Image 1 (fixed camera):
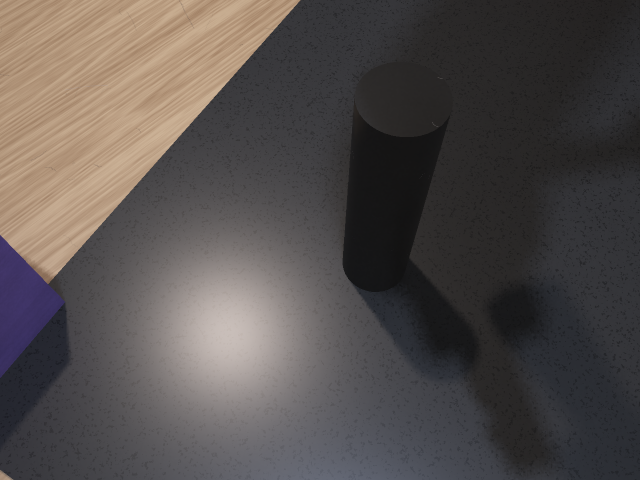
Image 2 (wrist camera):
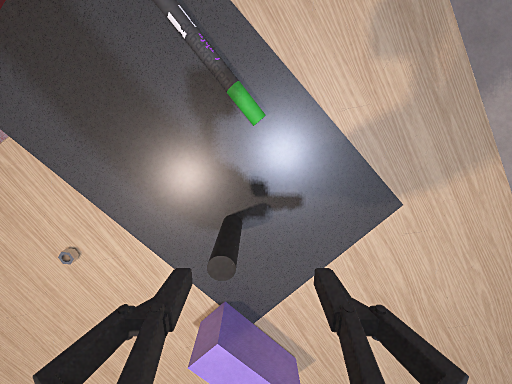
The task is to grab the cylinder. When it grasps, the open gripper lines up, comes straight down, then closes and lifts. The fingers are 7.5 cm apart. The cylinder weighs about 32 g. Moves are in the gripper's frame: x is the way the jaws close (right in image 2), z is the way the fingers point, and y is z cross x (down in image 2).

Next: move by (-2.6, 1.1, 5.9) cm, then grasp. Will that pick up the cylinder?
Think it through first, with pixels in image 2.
Open fingertips: (181, 245) and (266, 245)
Their height above the table: 6.2 cm
Way in: clear.
The fingers overlap it by 2.5 cm from their tips.
Width at the pads: 2.2 cm
Once gripped, the pads press on it about 10° from head-on.
Weight: about 32 g
Center of mass: (228, 241), 0.8 cm horizontally from the middle of where it's gripped
The pads can hold that.
Answer: Yes

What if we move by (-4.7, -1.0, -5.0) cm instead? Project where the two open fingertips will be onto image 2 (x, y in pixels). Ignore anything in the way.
(31, 336) and (226, 336)

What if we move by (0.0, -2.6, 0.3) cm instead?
(190, 236) and (315, 236)

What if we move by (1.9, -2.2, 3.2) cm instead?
(228, 222) and (330, 222)

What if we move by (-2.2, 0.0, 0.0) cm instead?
(156, 276) and (278, 276)
